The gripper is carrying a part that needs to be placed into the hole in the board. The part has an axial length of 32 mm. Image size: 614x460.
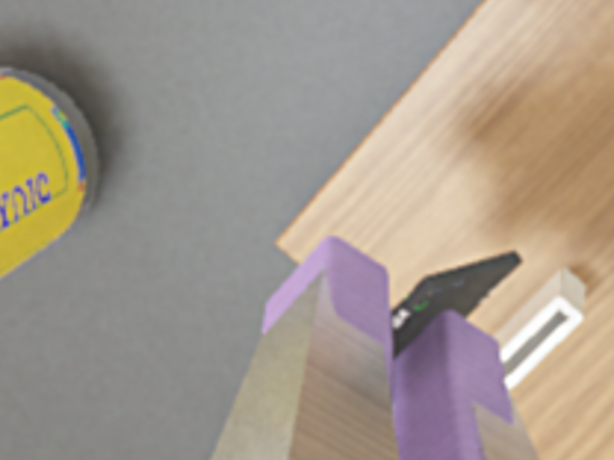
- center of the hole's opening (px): (516, 359)
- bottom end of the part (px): (465, 310)
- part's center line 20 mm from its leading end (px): (408, 332)
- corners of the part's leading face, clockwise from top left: (515, 249), (524, 260), (418, 368), (409, 358)
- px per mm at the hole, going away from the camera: 5.3
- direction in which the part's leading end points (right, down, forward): [0.43, -0.04, 0.90]
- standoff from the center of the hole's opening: 24.2 mm
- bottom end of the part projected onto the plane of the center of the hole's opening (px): (486, 253)

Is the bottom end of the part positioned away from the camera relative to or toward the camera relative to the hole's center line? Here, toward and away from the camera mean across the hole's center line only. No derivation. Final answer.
toward

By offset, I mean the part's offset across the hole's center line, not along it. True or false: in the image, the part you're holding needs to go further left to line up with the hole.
False

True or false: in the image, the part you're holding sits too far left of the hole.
True

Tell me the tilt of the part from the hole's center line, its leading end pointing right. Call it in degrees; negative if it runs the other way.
17.0

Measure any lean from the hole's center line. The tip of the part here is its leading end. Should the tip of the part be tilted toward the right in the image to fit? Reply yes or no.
no

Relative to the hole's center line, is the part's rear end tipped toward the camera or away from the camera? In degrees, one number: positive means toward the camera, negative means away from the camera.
9.7
